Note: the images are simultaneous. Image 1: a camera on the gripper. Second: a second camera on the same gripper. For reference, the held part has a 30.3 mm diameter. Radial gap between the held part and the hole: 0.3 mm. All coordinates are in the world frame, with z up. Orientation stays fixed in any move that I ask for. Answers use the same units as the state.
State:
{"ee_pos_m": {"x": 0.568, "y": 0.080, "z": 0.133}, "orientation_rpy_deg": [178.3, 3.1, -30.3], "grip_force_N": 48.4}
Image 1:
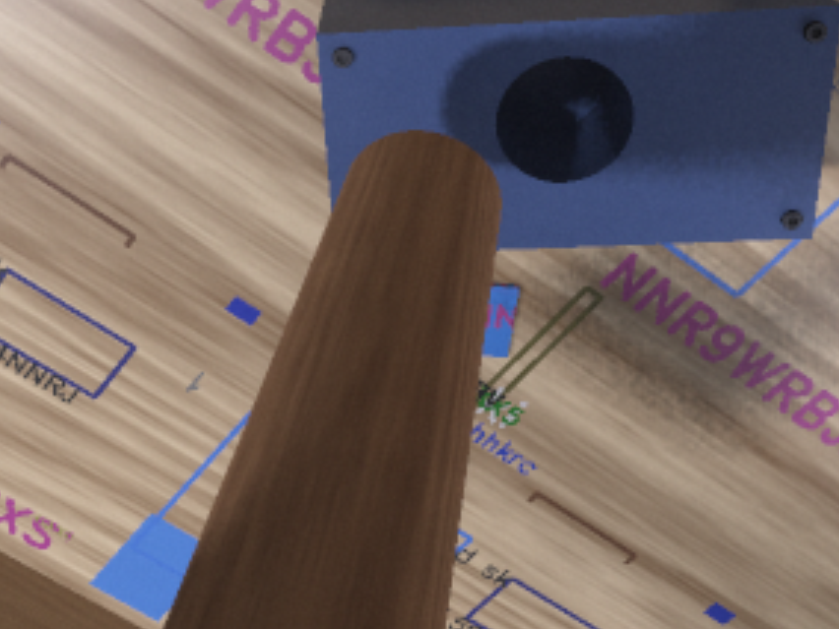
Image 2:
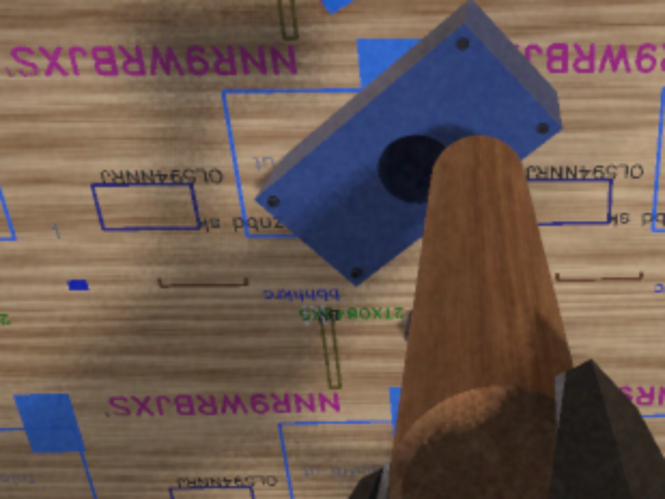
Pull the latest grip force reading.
48.4 N

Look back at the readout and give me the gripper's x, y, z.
{"x": 0.568, "y": 0.080, "z": 0.133}

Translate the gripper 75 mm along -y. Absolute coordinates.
{"x": 0.568, "y": 0.005, "z": 0.133}
